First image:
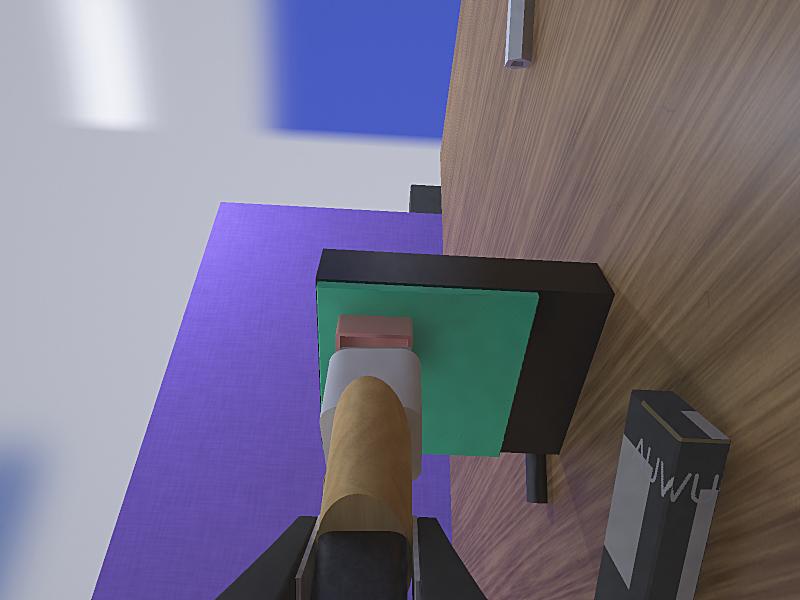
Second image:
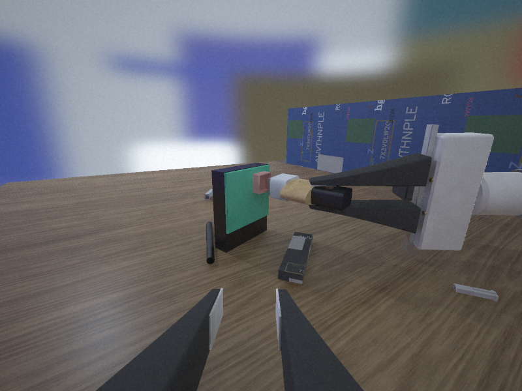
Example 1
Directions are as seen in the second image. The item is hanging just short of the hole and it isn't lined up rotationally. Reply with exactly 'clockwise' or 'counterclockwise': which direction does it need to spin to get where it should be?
clockwise
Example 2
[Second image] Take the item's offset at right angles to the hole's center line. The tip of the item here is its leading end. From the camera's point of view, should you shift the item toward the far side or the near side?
The near side
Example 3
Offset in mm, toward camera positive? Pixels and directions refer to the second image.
-5 mm
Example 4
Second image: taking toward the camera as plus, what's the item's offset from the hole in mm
-5 mm
